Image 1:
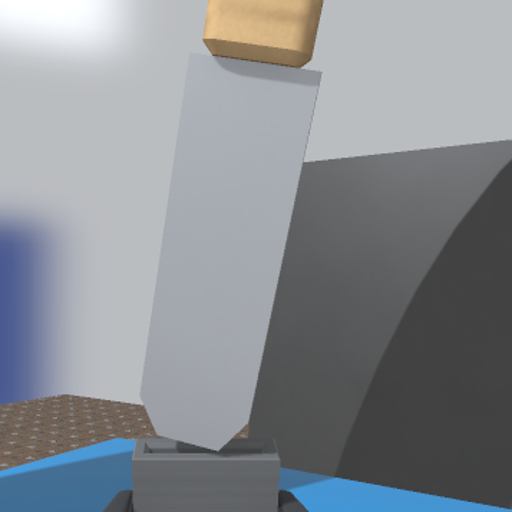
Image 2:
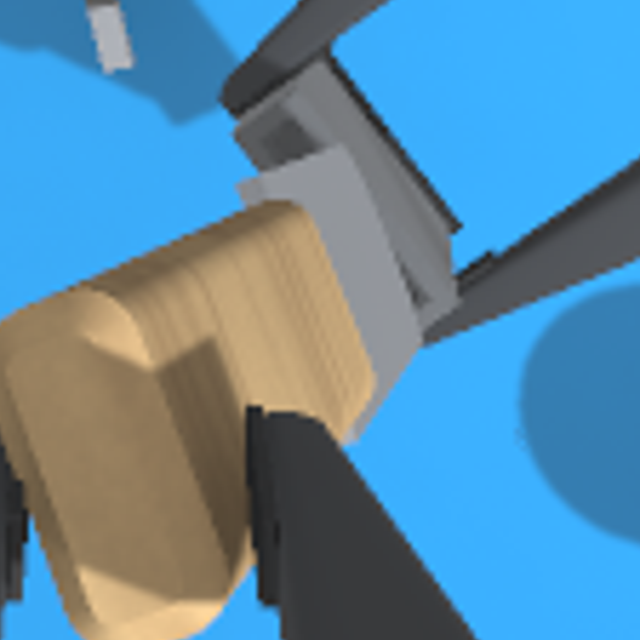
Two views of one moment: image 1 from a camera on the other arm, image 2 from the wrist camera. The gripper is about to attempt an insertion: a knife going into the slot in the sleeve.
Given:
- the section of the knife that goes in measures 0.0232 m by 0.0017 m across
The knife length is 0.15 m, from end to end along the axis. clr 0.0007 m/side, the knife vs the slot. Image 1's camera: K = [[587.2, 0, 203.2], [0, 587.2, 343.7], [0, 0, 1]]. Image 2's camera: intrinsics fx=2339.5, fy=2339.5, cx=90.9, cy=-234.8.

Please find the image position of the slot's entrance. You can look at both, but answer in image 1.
[205, 447]
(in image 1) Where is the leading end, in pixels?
[187, 442]
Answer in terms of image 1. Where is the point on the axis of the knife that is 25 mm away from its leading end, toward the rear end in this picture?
[207, 329]
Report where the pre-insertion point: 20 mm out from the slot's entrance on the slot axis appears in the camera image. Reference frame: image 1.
[206, 360]
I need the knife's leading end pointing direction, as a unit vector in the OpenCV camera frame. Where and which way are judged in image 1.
[-0.17, 0.94, 0.30]
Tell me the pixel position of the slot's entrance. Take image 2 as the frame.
[344, 220]
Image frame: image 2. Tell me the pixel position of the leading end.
[383, 238]
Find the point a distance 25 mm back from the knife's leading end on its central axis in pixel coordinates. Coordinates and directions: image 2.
[359, 258]
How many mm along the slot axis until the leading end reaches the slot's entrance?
2.7 mm
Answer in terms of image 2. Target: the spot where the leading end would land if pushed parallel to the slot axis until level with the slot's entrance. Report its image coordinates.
[383, 233]
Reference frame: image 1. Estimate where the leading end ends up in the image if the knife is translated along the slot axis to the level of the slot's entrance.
[187, 453]
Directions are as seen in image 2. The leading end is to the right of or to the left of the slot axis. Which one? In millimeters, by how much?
4.4 mm right
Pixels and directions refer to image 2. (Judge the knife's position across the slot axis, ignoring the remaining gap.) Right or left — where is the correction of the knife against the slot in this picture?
Left
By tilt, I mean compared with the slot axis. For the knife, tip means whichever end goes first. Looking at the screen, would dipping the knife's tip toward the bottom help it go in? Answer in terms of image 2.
No
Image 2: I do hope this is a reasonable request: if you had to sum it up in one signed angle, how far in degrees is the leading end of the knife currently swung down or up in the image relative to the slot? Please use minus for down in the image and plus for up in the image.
-7°
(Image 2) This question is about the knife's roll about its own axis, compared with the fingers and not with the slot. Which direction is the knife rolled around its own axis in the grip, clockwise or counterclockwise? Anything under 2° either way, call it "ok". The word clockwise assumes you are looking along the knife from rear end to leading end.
Counterclockwise
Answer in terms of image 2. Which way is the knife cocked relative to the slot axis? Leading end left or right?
Right
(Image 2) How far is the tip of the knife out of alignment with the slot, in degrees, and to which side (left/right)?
6 degrees, right
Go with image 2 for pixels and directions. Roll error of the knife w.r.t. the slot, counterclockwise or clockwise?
Clockwise
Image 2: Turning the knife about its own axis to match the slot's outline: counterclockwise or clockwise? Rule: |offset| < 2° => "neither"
Counterclockwise
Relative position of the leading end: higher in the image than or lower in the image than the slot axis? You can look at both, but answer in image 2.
Lower
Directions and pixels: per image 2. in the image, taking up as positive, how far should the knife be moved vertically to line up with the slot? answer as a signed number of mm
+1.5 mm
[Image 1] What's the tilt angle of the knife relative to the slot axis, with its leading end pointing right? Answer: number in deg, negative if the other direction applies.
-9
